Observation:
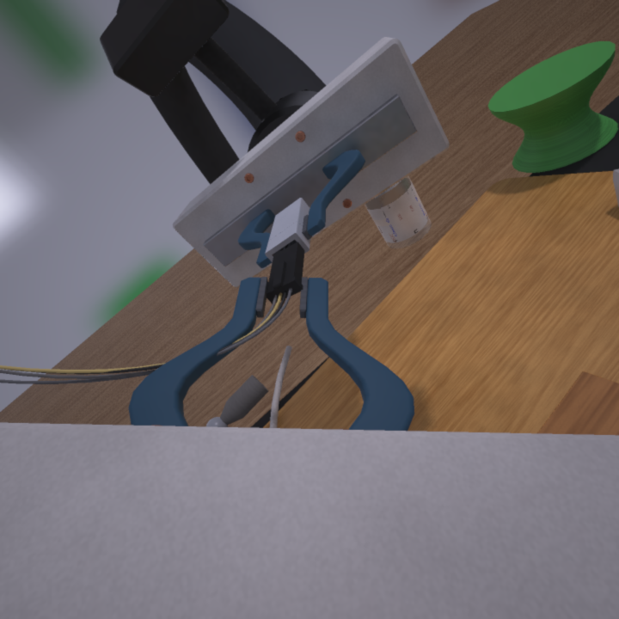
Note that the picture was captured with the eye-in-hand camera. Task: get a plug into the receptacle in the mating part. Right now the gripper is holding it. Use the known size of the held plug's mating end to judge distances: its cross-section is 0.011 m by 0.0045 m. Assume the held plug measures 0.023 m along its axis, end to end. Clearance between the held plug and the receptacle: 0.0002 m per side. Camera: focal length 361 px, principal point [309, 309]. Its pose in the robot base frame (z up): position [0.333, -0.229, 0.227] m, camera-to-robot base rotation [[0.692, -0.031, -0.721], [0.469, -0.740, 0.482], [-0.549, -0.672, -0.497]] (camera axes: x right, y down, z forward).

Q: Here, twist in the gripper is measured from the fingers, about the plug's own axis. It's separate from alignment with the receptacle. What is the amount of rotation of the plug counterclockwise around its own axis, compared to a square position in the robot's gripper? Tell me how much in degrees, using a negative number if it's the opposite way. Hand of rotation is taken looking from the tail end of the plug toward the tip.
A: 32
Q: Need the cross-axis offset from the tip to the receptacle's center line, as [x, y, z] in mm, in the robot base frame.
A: [-2.0, -1.2, -1.2]
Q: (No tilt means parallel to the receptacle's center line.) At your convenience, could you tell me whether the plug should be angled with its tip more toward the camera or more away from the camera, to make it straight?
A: Away
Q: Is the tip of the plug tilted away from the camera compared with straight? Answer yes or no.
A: no
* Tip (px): [289, 252]
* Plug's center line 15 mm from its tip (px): [285, 277]
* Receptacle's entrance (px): [287, 251]
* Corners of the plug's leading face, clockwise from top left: [273, 254], [298, 241], [304, 250], [281, 262]
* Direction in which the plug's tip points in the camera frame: [0.05, -0.70, 0.71]
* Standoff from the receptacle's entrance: 4 mm
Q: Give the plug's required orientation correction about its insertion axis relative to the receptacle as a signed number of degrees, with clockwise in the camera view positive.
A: -4°
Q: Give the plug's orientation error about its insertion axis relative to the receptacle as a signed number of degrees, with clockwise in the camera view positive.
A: 4°
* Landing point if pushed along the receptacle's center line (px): [290, 246]
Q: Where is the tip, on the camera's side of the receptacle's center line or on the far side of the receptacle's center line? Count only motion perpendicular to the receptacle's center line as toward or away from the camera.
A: Camera's side
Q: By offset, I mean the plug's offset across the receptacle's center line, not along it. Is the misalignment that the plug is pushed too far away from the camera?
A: No
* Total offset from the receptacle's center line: 3 mm
